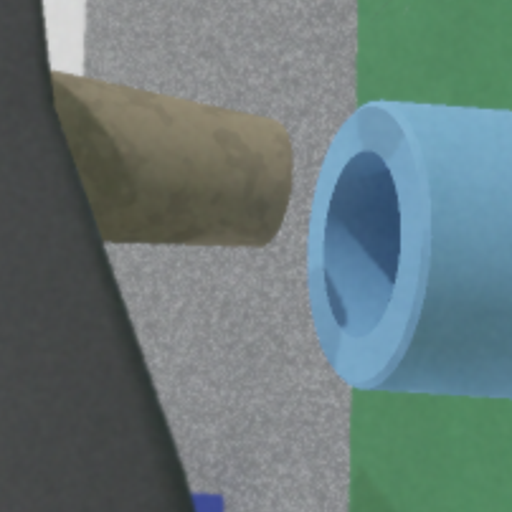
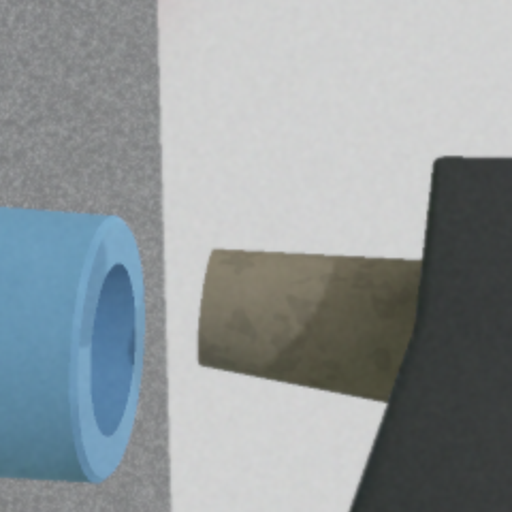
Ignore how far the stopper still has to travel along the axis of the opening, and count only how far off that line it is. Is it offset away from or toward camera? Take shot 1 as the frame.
Away
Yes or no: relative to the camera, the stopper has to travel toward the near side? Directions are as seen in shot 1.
Yes
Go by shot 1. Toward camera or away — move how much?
2.7 mm toward the camera.
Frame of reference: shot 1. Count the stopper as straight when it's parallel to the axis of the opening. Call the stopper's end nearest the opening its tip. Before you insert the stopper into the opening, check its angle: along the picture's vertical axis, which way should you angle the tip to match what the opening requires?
Up
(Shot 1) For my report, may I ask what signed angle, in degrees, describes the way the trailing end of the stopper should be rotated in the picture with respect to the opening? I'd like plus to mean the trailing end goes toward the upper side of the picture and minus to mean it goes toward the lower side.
-3°
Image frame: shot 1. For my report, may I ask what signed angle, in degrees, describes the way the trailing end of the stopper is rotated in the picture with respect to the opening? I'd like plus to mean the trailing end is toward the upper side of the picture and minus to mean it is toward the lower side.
+3°
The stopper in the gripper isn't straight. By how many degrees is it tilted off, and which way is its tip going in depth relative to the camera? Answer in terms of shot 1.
4°, tip away from the camera
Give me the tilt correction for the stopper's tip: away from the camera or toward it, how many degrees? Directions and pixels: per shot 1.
Toward the camera, 4°
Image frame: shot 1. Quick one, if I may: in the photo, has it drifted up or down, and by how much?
Up, 3.5 mm
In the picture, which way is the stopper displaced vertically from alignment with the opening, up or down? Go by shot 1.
Up
